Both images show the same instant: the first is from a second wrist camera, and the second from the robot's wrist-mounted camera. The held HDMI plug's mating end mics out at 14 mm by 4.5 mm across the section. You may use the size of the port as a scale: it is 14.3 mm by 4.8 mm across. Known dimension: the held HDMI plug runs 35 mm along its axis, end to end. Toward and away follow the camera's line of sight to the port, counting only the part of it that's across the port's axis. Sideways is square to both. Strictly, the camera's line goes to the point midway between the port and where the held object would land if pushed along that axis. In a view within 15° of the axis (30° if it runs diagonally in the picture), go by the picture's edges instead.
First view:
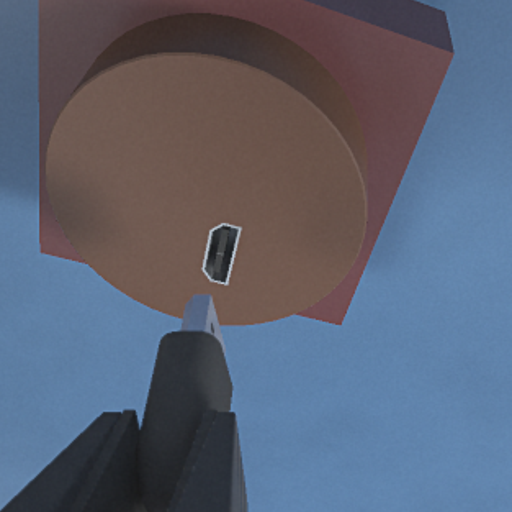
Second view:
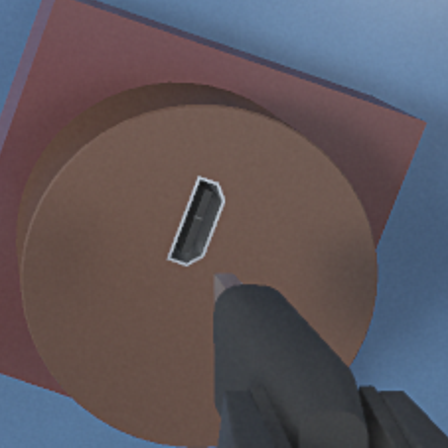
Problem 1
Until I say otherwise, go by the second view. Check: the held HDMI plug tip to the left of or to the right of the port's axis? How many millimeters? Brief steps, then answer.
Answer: Leading end at [230, 324], port at [198, 223]
Gap along the axis ≈ 25.0 mm
Pushed straight in, it lands at [185, 249]
Its miss has a component of 12.7 px left
Scale that way ≈ 6.01 px/mm
Offset = 12.7 / 6.01 = 2.1 mm
=> 2.1 mm left

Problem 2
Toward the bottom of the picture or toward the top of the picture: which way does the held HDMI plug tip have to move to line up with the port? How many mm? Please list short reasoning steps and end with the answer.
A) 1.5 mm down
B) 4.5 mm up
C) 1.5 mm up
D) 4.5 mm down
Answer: Leading end at [230, 324], port at [198, 223]
Gap along the axis ≈ 25.0 mm
Pushed straight in, it lands at [185, 249]
Its miss has a component of 26.0 px toward the bottom of the picture
Scale that way ≈ 5.8 px/mm
Offset = 26.0 / 5.8 = 4.5 mm
=> B

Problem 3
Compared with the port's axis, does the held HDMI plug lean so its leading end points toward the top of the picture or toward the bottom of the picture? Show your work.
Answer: Leading end at [230, 324]
20 mm back along its center line: [279, 396]
If it were straight, that would be at [284, 413]
The difference has a component of 16.3 px toward the top of the picture
At about 8.45 px/mm, that's 16.3 / 8.45 = 1.9 mm
Its tail end leans asin(1.9 / 20) = 5° that way, so its leading end points toward the bottom of the picture
=> down

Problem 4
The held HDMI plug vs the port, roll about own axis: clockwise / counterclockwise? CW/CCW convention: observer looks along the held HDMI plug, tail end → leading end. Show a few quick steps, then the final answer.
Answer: Across its leading end, its midline runs from [213, 324] to [247, 324]
Matched to the port, that would run from [214, 318] to [246, 330]
So it's rolled about 19° counterclockwise
=> counterclockwise
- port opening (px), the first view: [220, 253]
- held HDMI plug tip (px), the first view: [205, 322]
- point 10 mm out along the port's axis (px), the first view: [212, 285]
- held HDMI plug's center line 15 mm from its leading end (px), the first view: [193, 394]
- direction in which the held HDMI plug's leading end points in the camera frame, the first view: [-0.03, -0.77, 0.64]
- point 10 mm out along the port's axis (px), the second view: [215, 247]
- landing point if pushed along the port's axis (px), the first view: [227, 235]

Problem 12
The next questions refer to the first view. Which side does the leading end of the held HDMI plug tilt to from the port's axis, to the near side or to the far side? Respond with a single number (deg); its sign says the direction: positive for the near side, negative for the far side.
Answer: 5
